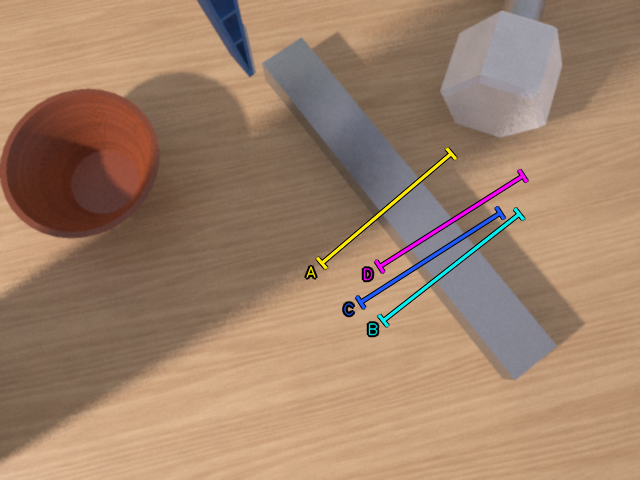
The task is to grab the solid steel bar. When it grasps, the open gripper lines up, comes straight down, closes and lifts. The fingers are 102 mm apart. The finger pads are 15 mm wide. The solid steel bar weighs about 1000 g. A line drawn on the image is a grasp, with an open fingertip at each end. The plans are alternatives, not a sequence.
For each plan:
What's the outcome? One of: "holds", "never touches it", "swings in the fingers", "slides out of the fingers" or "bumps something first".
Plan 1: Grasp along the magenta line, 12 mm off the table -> swings in the fingers
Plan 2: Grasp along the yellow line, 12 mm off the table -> holds
